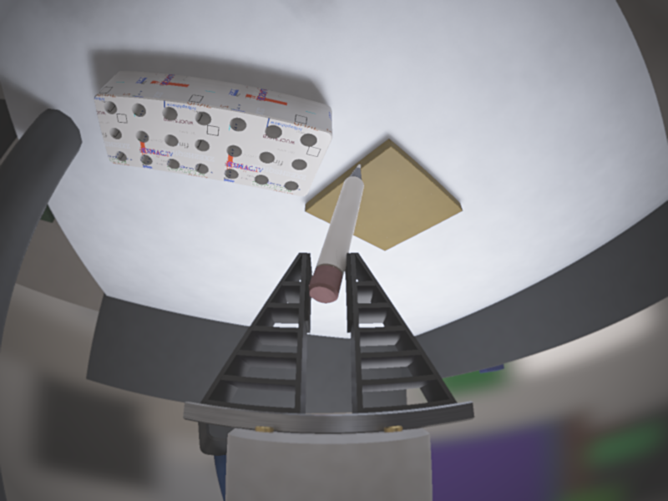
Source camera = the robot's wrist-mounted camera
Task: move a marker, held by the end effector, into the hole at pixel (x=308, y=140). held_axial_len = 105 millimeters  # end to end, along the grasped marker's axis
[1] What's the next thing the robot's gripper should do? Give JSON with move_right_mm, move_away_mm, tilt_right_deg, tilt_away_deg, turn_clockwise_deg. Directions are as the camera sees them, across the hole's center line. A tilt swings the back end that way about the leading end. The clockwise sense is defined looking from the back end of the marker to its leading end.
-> {"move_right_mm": -35.1, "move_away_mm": 15.0, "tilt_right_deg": 12, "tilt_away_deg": 18, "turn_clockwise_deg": 0}
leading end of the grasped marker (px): (359, 165)
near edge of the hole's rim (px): (308, 133)
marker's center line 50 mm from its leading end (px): (347, 208)
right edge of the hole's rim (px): (317, 139)
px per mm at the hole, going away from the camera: 1.0
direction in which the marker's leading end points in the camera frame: [0.21, -0.65, 0.73]
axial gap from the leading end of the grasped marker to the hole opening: 45.5 mm
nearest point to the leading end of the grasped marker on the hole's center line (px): (305, 181)
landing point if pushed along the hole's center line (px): (354, 124)
